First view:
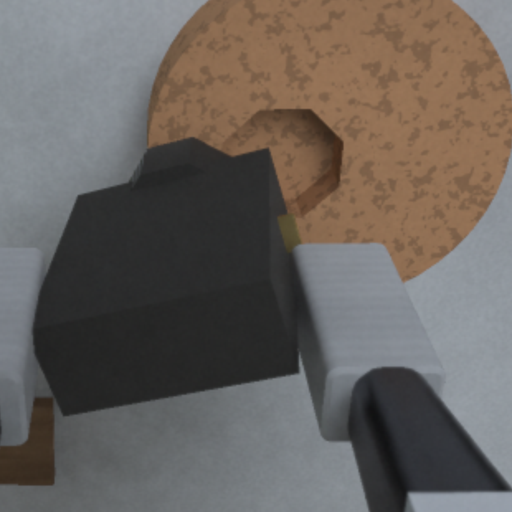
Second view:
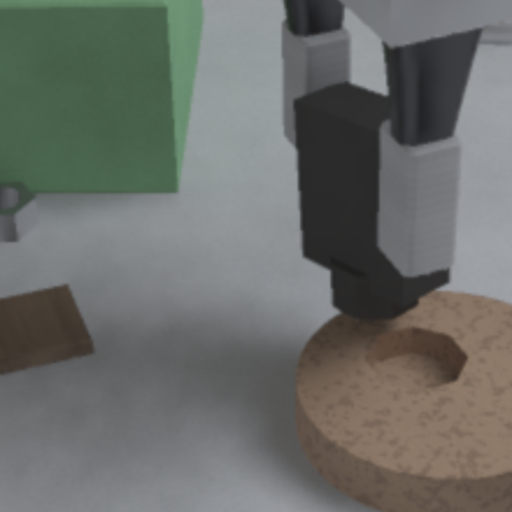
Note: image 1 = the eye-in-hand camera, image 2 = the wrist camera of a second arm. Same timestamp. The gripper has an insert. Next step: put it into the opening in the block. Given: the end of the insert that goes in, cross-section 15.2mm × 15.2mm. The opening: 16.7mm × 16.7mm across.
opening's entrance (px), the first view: [281, 165]
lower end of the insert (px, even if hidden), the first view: [187, 189]
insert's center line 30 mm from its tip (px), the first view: [166, 315]
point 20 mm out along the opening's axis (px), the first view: [305, 236]
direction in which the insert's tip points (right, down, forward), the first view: [0.12, -0.48, 0.87]
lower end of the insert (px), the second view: [375, 299]
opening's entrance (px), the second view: [416, 358]
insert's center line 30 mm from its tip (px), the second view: [370, 144]
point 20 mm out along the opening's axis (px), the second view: [421, 263]
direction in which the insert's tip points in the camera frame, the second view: [0.08, 0.86, 0.50]
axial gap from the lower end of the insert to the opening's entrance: 4 mm
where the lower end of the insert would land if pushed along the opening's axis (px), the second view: [375, 317]
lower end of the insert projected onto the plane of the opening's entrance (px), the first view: [186, 176]
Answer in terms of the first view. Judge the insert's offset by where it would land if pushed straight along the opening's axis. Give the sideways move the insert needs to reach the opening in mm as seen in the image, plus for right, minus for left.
+13 mm
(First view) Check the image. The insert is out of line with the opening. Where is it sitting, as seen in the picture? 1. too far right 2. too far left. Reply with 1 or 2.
2
